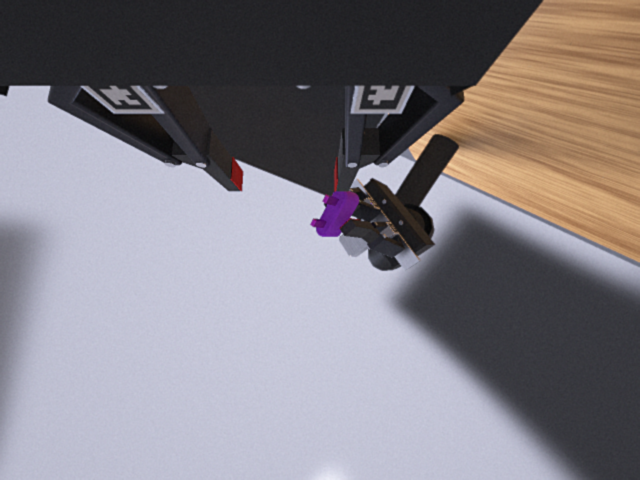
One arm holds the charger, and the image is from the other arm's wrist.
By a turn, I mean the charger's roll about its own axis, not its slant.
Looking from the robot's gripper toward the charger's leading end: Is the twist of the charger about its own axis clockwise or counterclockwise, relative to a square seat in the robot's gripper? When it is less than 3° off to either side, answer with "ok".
clockwise
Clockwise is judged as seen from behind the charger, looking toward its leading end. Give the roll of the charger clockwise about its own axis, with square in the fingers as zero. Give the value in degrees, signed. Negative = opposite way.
+18.7
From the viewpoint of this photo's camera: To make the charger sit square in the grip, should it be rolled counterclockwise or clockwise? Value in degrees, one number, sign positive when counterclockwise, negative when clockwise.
-18.7
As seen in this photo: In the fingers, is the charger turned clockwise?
no
